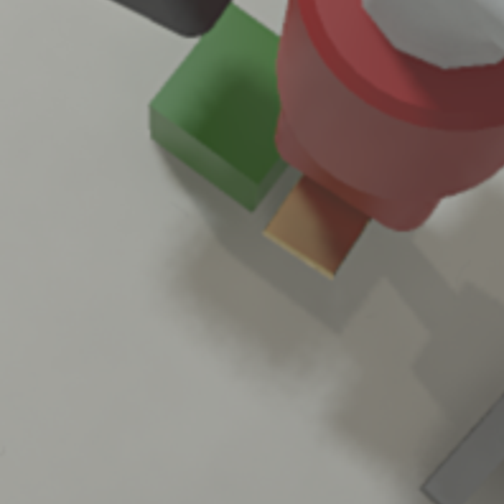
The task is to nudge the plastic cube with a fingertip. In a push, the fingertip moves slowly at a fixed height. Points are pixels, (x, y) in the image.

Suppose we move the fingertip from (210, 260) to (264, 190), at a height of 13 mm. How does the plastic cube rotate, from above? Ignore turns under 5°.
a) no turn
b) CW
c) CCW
c
